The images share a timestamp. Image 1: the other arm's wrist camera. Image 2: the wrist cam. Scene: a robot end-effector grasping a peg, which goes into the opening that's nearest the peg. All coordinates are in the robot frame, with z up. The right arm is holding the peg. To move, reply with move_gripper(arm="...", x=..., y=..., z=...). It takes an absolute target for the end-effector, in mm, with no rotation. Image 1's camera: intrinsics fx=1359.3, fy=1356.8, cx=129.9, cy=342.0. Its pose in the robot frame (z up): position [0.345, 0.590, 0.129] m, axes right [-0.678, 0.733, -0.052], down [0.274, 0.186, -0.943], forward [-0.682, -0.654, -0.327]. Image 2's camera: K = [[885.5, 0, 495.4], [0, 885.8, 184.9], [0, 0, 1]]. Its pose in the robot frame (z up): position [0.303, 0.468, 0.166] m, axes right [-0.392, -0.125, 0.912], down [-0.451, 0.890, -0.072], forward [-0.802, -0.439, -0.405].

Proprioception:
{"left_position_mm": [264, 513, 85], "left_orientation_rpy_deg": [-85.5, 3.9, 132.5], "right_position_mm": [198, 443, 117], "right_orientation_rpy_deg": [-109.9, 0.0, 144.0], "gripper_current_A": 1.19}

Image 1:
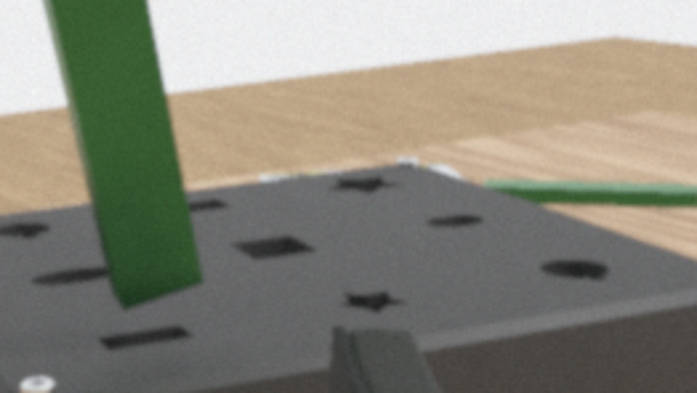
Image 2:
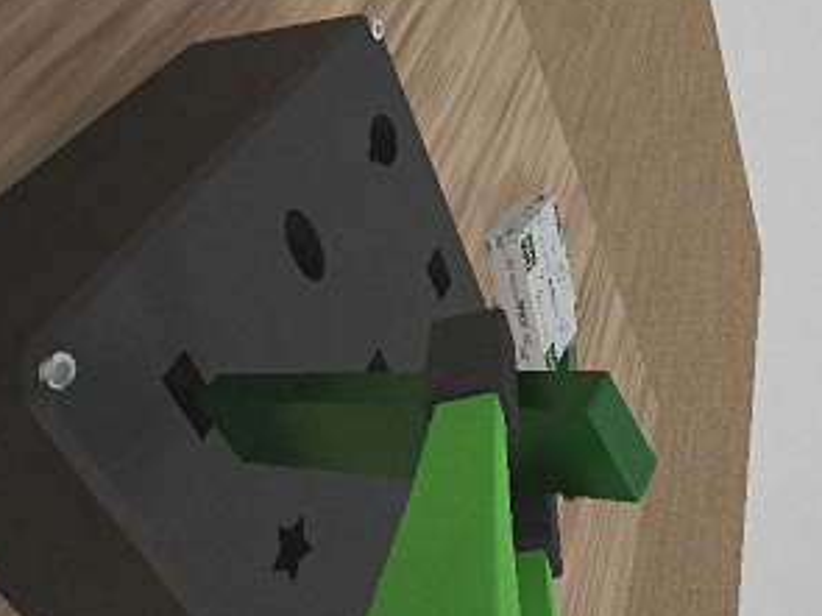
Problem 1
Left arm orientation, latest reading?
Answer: [-85.5, 3.9, 132.5]
